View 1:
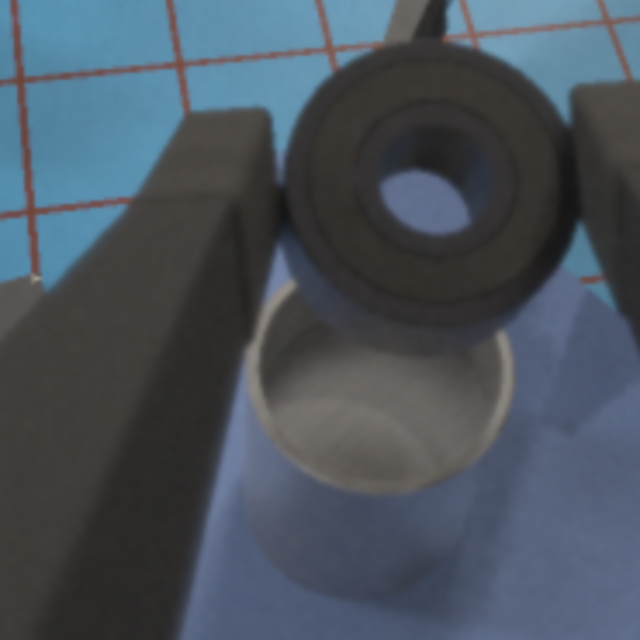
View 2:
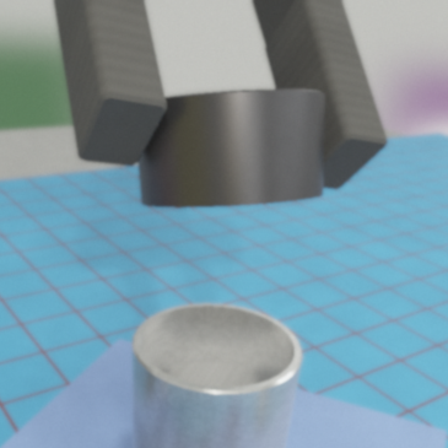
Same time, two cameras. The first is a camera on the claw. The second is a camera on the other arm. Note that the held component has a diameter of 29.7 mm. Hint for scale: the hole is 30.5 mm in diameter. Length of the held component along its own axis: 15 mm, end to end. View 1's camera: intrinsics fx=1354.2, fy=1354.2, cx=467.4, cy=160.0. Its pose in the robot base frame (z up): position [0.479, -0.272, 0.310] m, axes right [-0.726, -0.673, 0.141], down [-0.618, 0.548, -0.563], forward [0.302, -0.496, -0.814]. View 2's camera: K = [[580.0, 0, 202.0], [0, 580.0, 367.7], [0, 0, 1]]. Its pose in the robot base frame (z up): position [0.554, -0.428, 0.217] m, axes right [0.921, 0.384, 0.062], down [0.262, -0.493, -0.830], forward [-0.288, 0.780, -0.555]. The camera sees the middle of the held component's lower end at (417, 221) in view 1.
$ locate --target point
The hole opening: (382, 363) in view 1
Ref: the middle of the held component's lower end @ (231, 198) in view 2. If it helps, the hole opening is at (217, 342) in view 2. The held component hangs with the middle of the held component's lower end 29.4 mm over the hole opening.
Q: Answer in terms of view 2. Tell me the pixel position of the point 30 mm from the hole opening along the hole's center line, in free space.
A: (231, 190)
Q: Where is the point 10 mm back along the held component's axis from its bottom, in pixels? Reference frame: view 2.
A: (229, 133)
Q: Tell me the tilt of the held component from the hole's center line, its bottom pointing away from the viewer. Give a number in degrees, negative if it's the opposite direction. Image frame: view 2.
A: -13
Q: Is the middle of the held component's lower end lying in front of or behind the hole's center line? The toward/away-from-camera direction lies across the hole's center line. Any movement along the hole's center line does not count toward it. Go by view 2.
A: in front
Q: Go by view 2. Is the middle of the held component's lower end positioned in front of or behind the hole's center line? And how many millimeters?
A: in front, 3 mm
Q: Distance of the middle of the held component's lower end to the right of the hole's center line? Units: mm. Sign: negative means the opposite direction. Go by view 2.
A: 0
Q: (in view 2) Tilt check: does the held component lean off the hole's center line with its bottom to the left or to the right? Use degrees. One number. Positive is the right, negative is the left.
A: +7
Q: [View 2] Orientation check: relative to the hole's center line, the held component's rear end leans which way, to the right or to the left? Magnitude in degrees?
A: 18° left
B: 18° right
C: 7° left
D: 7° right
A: C
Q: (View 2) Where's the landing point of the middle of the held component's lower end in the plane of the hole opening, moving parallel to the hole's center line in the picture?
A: (217, 349)
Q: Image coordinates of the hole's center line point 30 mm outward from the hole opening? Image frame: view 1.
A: (407, 239)
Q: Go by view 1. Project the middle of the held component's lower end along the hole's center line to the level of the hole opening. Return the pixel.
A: (391, 344)
